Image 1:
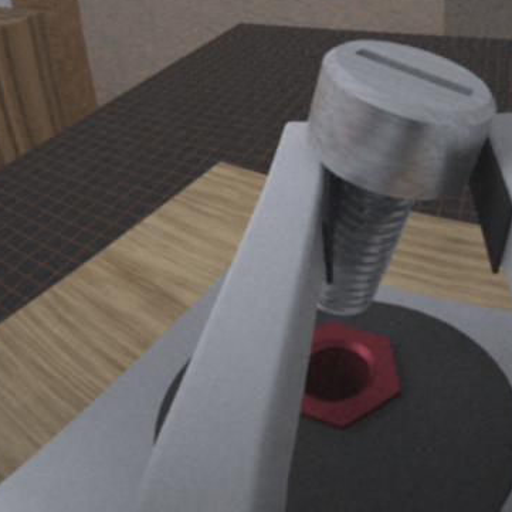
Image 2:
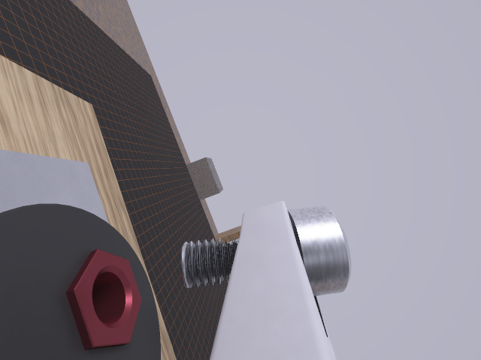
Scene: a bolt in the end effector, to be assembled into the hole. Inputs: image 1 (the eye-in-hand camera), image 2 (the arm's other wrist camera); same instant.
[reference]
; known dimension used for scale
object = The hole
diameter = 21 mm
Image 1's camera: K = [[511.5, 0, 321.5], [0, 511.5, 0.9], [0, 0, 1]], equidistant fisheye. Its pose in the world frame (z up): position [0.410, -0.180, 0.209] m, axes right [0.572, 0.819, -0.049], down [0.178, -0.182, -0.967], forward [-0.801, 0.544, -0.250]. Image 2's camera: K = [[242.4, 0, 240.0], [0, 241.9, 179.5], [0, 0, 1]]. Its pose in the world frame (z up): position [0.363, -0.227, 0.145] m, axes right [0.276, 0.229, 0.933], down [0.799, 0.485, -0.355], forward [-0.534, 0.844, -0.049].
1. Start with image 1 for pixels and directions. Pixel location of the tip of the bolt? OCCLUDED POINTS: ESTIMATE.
(337, 290)
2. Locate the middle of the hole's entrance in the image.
(334, 369)
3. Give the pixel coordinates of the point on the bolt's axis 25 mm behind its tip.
(362, 223)
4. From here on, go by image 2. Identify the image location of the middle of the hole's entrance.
(114, 295)
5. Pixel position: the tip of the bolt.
(185, 264)
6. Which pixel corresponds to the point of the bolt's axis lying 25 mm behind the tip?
(242, 257)
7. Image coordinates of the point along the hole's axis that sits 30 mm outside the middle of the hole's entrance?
(179, 271)
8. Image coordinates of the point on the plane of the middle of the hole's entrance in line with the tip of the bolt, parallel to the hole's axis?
(121, 288)
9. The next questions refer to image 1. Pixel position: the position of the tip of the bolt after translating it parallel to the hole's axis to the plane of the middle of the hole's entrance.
(340, 355)
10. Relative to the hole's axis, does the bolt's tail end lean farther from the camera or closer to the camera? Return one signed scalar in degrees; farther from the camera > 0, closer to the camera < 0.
0
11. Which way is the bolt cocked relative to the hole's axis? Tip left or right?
left
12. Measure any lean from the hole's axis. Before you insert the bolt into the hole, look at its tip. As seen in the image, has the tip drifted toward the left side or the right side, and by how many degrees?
The left side, 16 degrees
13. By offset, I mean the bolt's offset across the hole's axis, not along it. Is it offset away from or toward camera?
Away
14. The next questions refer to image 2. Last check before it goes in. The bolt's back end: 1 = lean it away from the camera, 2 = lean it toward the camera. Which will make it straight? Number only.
2
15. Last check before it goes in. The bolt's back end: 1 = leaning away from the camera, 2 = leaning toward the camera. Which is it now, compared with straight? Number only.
1
